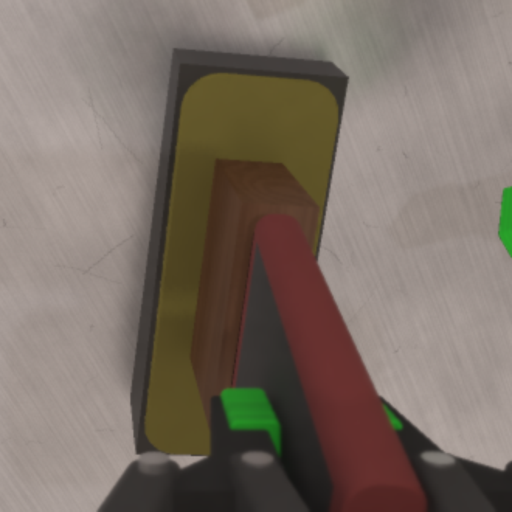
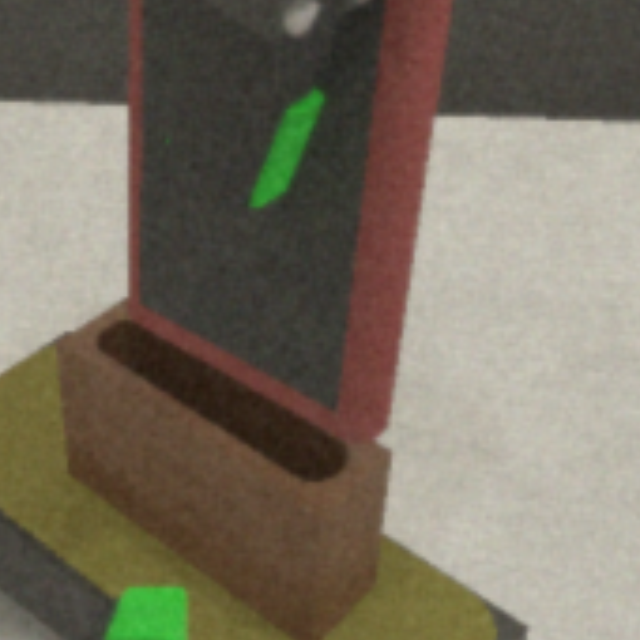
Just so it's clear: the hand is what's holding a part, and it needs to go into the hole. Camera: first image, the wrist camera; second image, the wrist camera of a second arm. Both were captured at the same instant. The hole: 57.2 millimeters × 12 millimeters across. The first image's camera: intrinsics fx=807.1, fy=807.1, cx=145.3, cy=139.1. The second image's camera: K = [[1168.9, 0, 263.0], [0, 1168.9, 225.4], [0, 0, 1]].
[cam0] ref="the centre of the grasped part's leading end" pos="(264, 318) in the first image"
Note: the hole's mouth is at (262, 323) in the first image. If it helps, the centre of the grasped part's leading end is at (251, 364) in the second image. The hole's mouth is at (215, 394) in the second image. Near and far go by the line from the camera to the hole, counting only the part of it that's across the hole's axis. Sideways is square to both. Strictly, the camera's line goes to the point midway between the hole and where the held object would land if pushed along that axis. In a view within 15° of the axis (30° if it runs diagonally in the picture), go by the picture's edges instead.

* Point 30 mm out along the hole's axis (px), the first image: (293, 389)
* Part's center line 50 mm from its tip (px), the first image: (301, 454)
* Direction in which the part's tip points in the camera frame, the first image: [0.00, -0.30, 0.96]
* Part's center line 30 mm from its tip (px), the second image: (261, 219)
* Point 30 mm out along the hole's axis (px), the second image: (216, 264)
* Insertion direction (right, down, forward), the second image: [-0.03, 0.82, 0.58]
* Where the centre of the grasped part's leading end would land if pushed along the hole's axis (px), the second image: (250, 402)
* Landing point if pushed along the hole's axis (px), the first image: (255, 301)
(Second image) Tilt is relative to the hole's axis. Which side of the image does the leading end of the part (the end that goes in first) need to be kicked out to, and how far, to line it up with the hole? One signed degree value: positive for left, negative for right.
-2°
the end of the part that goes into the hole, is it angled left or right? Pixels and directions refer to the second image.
left
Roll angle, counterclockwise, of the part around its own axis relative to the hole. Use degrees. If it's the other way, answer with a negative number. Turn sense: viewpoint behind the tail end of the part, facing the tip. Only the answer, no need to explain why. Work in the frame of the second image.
0
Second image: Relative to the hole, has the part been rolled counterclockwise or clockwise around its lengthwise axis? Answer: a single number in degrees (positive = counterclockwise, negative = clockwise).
0
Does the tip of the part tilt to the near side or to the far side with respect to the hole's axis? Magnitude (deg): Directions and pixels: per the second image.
Near side, 5°
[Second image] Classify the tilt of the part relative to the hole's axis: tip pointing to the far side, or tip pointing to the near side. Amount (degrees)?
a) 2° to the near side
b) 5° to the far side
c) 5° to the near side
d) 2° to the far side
c
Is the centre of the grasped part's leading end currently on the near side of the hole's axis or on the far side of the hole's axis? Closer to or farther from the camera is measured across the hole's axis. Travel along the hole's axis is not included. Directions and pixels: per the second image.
Near side
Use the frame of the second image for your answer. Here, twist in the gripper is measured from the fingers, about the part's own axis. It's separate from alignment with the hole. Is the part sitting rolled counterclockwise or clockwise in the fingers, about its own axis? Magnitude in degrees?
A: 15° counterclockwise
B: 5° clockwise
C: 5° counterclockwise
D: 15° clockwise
B
